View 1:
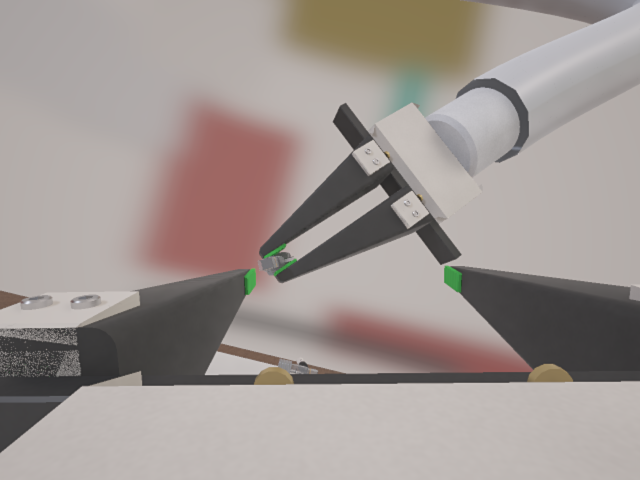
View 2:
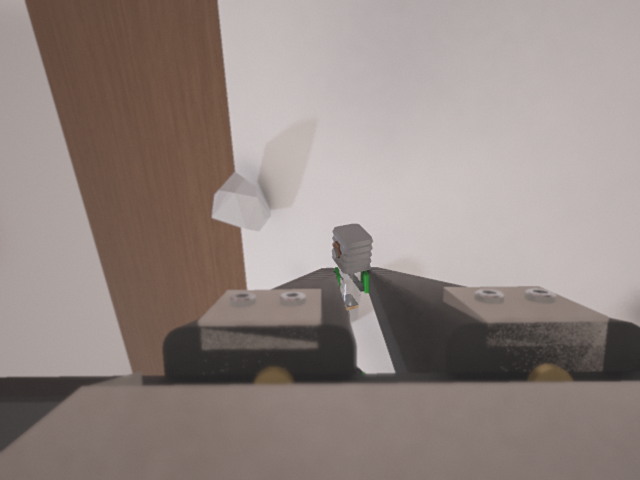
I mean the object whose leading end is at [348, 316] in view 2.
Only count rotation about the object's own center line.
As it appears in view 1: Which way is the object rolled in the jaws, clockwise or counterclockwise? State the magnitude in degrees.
Clockwise, 20 degrees
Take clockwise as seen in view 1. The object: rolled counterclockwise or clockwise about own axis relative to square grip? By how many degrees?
Clockwise, 20 degrees
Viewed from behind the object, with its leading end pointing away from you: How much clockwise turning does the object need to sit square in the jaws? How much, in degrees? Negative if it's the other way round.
20
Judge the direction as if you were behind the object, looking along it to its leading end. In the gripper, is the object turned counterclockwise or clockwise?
Counterclockwise
